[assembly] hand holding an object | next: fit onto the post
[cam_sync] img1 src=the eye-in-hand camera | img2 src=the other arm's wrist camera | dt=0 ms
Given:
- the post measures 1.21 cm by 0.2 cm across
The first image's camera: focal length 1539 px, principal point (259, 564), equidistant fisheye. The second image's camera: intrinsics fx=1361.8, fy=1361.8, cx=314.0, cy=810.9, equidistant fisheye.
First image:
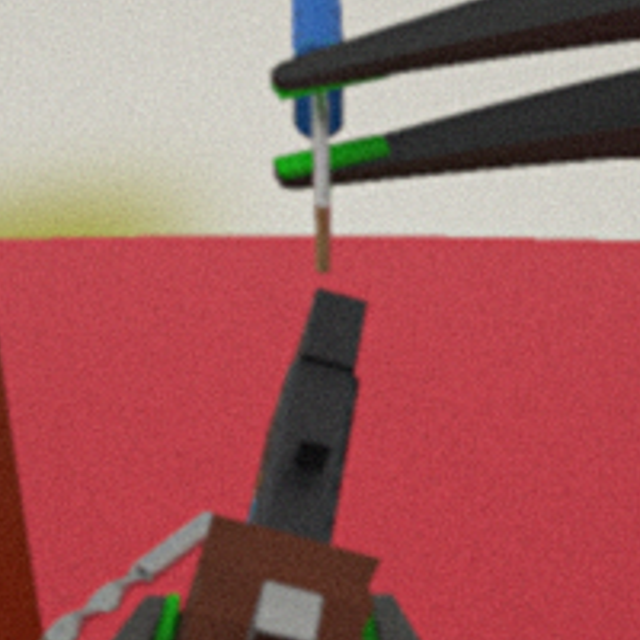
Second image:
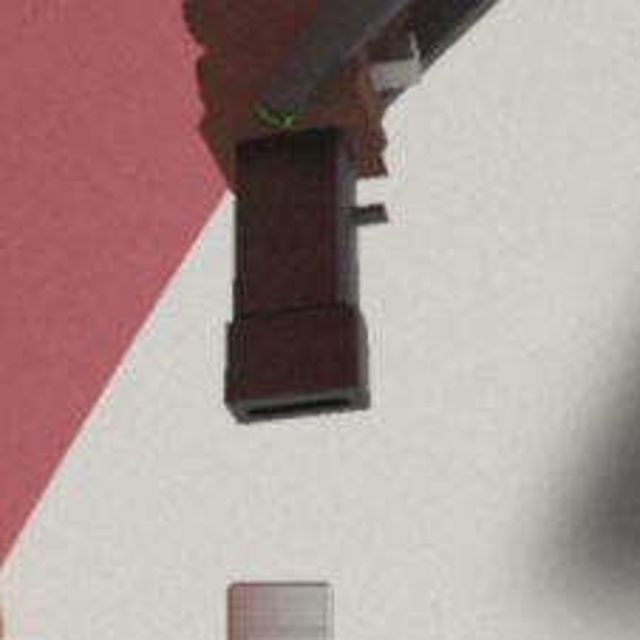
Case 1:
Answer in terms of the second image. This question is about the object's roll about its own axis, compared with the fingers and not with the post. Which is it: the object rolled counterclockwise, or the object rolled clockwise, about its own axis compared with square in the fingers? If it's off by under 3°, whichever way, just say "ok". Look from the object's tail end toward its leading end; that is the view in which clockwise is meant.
Clockwise
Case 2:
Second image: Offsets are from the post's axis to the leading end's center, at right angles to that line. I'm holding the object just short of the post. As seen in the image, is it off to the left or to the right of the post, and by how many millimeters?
To the right, 1.9 mm
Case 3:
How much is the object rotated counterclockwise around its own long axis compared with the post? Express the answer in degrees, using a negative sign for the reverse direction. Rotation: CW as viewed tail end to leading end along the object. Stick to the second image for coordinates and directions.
-13.9
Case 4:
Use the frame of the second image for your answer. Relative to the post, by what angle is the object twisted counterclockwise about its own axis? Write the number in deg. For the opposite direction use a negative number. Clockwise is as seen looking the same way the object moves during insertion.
-13.9
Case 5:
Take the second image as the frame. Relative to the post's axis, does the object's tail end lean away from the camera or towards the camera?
Away
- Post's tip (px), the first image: (323, 240)
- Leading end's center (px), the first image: (326, 341)
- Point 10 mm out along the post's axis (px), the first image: (324, 291)
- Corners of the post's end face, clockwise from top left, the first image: (319, 207), (327, 207), (327, 273), (319, 273)
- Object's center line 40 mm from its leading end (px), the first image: (270, 613)
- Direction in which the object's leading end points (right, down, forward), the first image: [0.17, -0.78, 0.61]
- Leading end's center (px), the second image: (297, 407)
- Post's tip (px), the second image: (280, 583)
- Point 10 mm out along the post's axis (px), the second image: (280, 497)
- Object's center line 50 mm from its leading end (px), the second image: (295, 82)
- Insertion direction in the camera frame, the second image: [0.00, 1.00, -0.02]
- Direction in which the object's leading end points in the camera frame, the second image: [0.01, 0.98, -0.18]
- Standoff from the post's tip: 21.0 mm
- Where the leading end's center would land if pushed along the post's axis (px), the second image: (297, 583)
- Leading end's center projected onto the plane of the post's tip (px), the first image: (322, 229)
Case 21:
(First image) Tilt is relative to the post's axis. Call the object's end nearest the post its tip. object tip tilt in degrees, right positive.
8.9
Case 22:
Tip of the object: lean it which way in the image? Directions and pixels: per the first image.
Left
